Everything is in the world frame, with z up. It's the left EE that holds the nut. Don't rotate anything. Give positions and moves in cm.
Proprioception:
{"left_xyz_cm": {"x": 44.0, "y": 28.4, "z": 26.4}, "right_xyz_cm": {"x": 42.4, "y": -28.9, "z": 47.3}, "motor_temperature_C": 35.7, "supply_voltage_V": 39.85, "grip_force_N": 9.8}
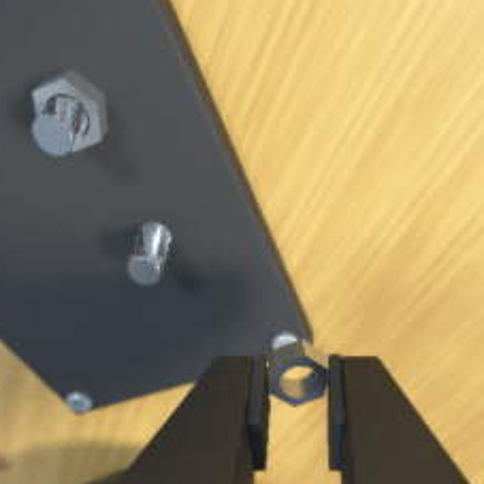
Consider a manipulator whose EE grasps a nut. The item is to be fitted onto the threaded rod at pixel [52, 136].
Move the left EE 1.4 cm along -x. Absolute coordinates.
{"x": 42.6, "y": 28.4, "z": 26.4}

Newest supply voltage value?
39.85 V
